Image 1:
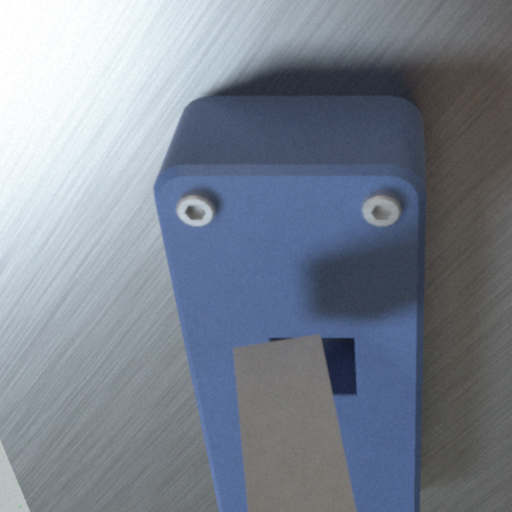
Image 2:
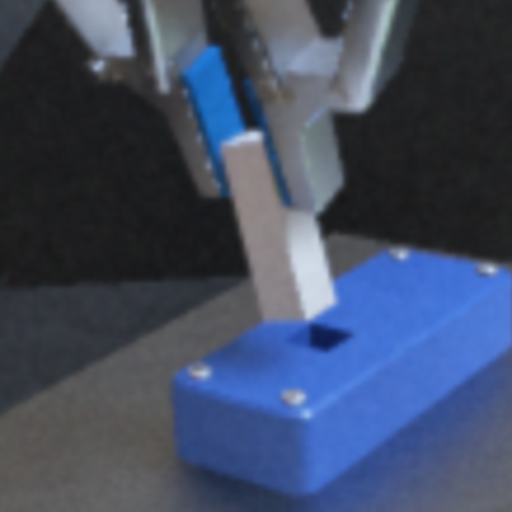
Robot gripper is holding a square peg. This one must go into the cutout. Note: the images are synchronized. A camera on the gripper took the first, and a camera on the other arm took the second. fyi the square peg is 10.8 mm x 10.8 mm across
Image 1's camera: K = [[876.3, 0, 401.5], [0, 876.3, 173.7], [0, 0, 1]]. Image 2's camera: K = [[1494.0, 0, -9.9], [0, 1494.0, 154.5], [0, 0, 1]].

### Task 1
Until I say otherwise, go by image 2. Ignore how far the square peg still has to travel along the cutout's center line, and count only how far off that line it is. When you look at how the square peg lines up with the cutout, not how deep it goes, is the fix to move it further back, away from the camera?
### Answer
Yes

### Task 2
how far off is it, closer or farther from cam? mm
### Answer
closer, 11 mm

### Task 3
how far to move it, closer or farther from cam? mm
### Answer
farther, 11 mm

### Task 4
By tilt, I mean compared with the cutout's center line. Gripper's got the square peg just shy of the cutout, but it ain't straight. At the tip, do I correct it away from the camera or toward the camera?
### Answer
Away

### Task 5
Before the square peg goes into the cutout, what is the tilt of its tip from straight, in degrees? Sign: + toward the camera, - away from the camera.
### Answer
+7°

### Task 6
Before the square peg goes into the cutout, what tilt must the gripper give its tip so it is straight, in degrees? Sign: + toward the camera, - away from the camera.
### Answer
-7°

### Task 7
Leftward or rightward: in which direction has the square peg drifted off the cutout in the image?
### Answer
Leftward

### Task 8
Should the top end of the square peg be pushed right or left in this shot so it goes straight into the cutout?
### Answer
Right.

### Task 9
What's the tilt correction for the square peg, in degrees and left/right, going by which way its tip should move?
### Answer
11° left

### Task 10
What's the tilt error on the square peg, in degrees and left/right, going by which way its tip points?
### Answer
11° right
